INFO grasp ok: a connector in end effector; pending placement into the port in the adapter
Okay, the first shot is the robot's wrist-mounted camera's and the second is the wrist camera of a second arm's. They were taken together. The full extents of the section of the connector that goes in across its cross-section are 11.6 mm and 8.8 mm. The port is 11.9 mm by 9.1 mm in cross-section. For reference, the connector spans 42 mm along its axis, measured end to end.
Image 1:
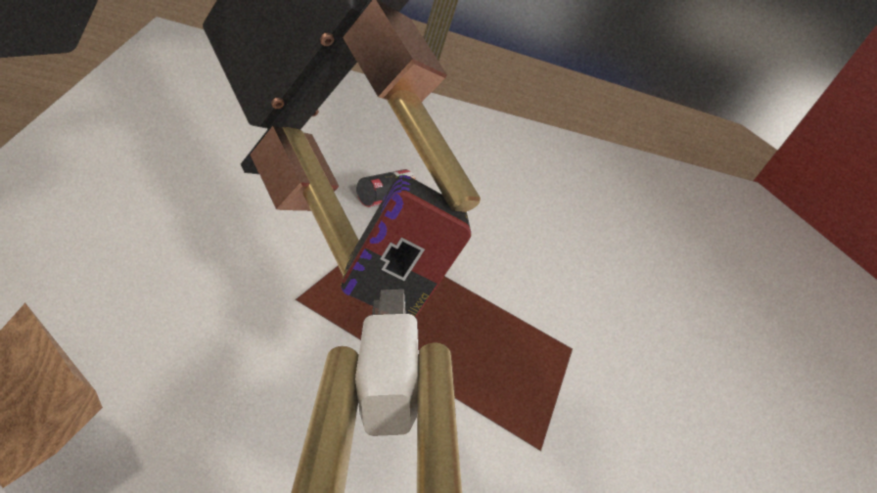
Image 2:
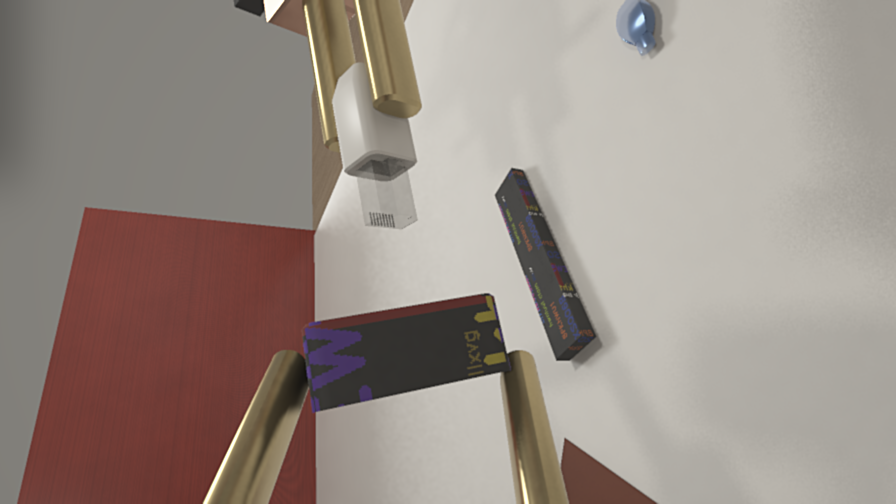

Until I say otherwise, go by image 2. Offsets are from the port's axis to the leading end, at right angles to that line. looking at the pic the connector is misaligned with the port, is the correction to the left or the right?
to the left
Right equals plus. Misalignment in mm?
3.6 mm
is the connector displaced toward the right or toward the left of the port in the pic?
toward the right
